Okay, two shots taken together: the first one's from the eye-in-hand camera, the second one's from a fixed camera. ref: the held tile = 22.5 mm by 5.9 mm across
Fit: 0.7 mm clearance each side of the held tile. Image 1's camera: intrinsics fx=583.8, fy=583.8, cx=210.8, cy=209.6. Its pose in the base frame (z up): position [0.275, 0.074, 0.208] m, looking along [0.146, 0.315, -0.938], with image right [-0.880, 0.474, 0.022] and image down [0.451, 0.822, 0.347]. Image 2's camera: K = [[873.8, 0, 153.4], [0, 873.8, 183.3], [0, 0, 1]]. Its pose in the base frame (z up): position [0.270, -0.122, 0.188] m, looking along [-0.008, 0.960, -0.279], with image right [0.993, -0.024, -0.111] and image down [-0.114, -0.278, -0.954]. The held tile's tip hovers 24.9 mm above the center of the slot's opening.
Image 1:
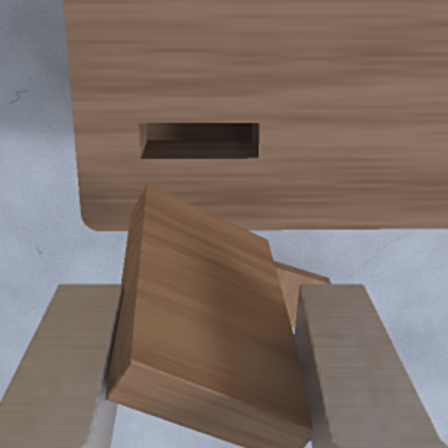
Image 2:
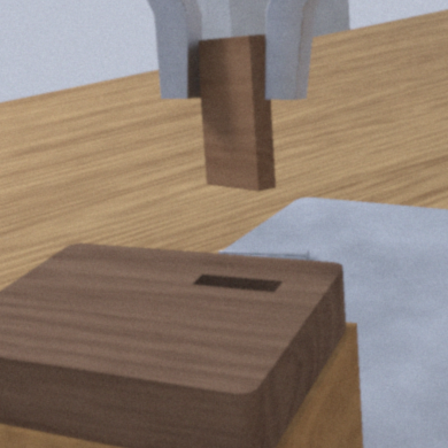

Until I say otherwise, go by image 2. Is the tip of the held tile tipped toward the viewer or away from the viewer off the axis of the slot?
toward

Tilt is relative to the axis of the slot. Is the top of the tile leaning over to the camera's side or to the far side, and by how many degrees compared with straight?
To the far side, 8 degrees.

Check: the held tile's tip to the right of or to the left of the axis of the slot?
right

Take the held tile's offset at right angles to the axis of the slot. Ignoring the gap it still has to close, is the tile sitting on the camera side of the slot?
No

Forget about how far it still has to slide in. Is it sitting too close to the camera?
No

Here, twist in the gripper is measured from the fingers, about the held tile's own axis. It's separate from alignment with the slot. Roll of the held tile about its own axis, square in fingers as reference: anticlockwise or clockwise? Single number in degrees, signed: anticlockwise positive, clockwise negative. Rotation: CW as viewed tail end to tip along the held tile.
-29

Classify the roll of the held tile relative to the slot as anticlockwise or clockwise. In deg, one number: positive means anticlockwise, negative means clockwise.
-29

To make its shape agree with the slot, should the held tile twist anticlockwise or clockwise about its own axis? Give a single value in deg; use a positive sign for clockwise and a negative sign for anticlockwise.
-29

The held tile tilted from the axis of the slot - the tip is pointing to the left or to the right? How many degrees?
1° left
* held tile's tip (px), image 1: (200,226)
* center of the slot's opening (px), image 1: (199,141)
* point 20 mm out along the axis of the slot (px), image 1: (199,169)
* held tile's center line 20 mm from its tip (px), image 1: (206,299)
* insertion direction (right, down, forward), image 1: [-0.02, -0.35, 0.94]
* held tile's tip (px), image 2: (240,186)
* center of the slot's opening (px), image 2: (236,282)
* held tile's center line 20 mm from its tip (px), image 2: (235,112)
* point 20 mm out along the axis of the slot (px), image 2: (230,213)
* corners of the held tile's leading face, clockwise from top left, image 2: (206,184), (223,181), (275,188), (258,191)
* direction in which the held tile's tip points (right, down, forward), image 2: [0.08, 0.99, 0.14]
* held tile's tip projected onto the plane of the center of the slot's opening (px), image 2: (247,271)
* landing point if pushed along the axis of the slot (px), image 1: (200,180)
